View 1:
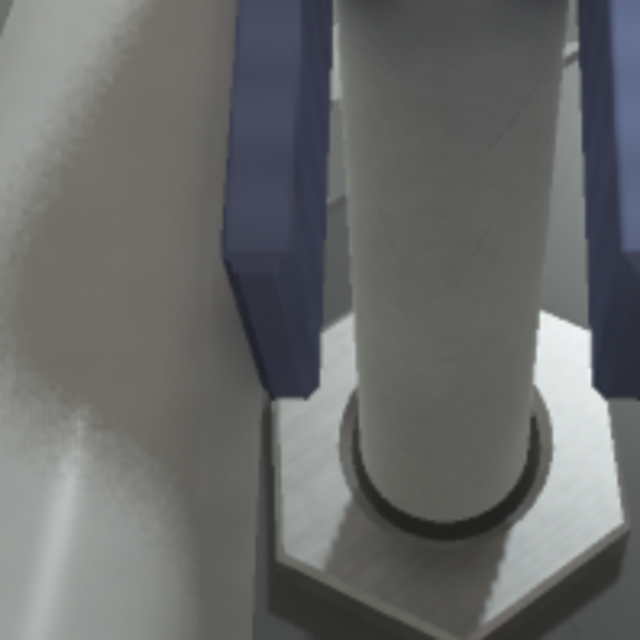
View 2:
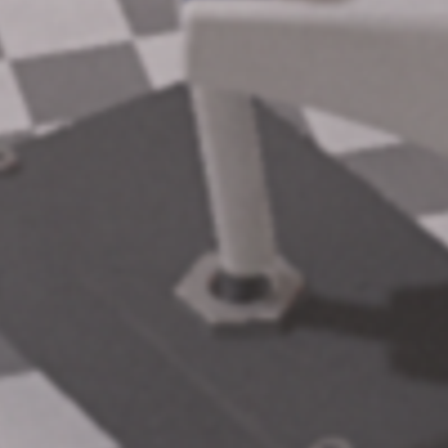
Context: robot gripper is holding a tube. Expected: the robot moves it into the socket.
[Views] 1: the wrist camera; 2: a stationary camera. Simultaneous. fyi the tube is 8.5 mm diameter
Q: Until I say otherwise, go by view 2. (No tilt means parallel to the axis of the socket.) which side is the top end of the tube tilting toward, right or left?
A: left
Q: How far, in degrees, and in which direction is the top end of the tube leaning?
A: 5.9° to the left
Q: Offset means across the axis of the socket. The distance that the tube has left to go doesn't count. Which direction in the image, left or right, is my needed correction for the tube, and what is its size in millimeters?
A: Left, 1.5 mm
